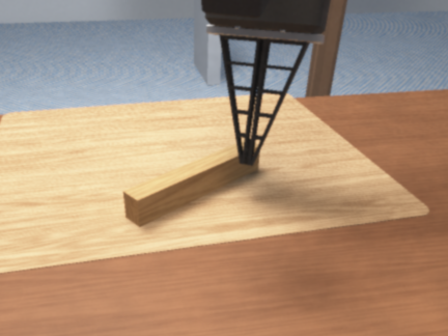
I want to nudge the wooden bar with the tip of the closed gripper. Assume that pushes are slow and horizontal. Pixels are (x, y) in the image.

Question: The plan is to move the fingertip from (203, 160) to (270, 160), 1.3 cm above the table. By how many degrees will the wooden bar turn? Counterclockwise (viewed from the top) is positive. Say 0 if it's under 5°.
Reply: -18
